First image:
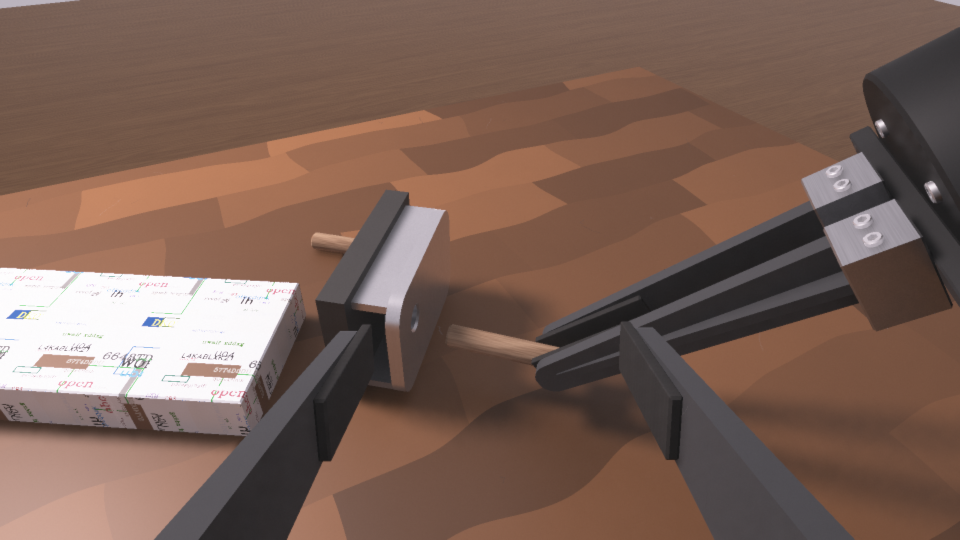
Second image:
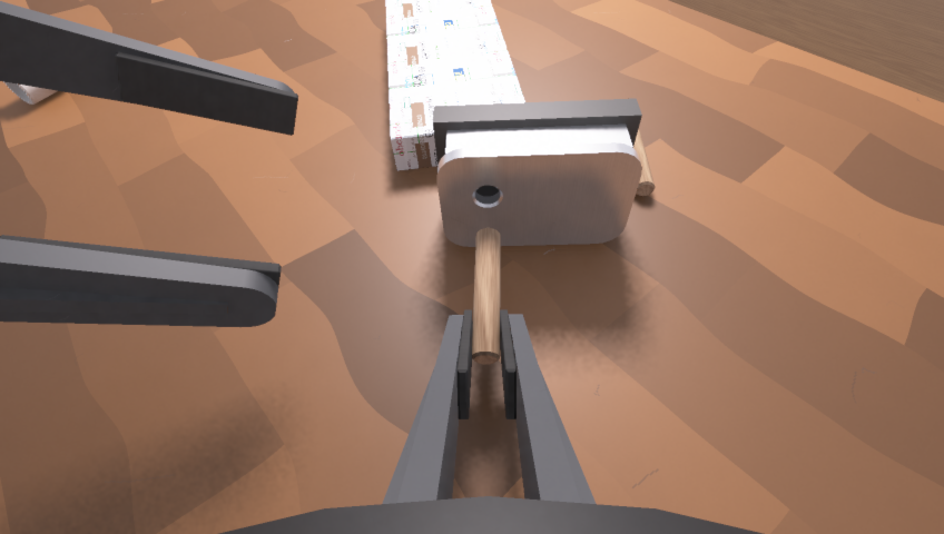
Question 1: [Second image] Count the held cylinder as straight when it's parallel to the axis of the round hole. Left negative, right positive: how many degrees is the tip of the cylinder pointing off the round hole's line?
1.8°

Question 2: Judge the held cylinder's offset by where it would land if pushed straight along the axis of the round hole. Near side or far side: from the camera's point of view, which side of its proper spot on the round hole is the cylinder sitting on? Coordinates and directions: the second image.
Far side

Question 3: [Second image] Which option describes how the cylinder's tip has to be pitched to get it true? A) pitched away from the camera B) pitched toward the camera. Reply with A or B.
A

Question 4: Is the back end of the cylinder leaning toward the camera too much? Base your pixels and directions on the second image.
No
